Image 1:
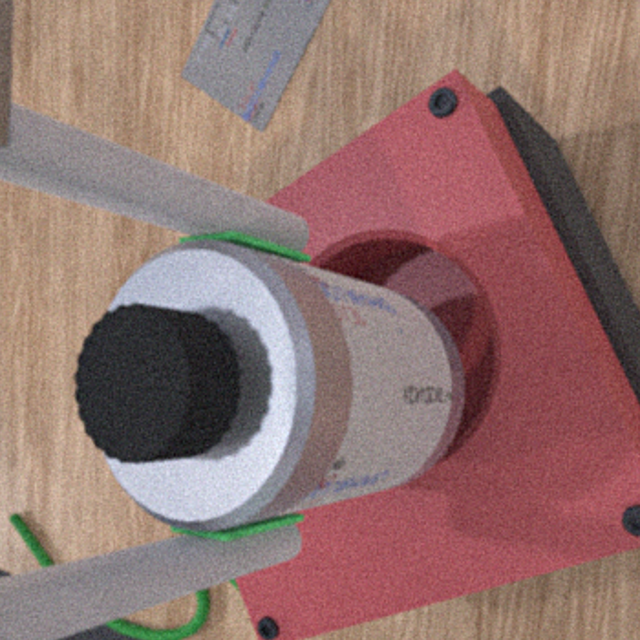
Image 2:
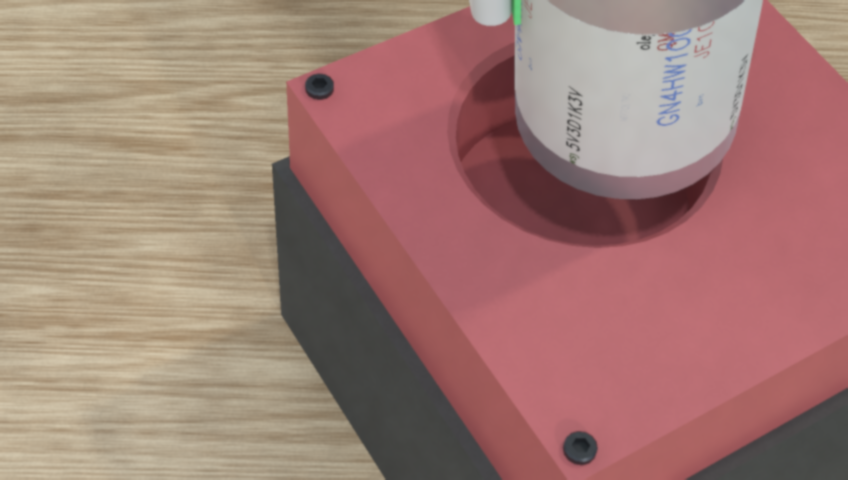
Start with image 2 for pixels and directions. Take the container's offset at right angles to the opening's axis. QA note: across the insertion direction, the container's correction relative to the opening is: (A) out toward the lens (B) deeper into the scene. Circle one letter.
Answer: A
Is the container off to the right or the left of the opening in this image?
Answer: The right
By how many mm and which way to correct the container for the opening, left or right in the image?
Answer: 7.6 mm left
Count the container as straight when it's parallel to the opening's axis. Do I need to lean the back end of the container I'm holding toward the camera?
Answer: No.
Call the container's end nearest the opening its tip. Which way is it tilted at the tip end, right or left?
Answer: right
